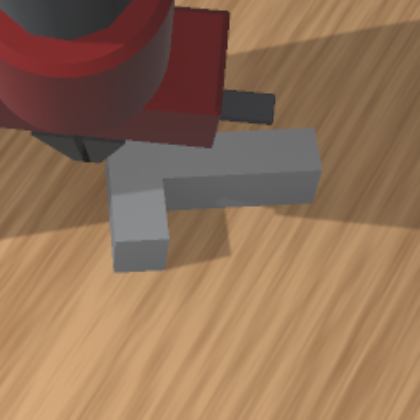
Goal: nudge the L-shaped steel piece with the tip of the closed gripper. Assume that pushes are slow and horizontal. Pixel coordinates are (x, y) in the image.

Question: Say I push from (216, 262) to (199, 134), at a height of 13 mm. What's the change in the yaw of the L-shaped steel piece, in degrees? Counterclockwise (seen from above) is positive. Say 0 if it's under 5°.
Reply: 20
